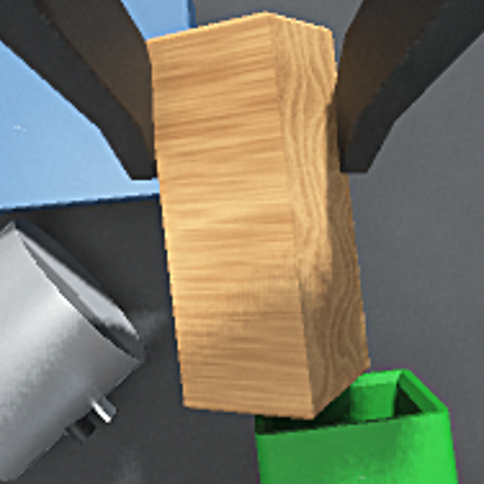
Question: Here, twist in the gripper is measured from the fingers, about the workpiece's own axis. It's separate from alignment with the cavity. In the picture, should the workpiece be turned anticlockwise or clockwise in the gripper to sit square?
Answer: anticlockwise

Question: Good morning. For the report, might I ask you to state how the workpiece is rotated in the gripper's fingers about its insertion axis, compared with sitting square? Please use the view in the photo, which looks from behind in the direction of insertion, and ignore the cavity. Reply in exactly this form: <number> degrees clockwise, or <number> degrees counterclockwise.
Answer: 30.5 degrees clockwise

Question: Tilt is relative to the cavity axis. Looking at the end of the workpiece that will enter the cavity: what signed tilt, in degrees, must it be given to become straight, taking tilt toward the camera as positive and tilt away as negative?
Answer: 4.4°

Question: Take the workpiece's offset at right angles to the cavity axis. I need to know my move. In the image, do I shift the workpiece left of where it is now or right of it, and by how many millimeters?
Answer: Right of it, 13 mm

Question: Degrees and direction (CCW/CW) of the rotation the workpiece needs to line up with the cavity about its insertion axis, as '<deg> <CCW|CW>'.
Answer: 30.9 CCW
